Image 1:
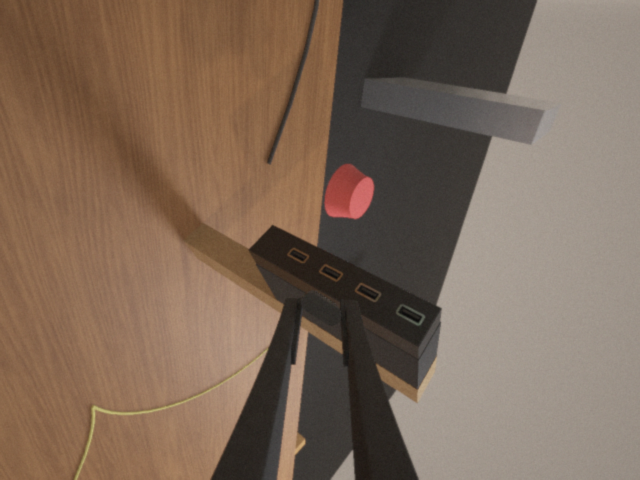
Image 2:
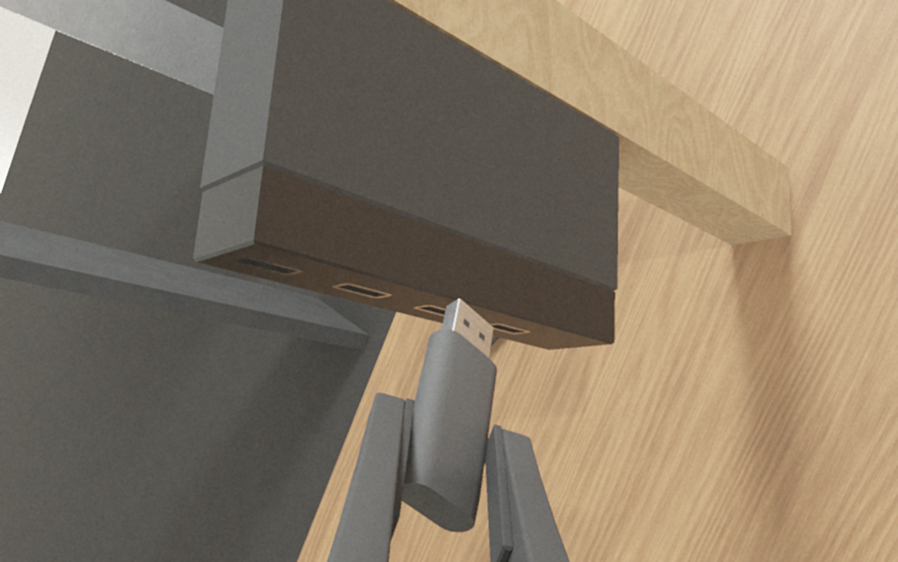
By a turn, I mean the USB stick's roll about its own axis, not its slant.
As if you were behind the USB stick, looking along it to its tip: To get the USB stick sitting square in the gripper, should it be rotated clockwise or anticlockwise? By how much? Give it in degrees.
anticlockwise, 30 degrees
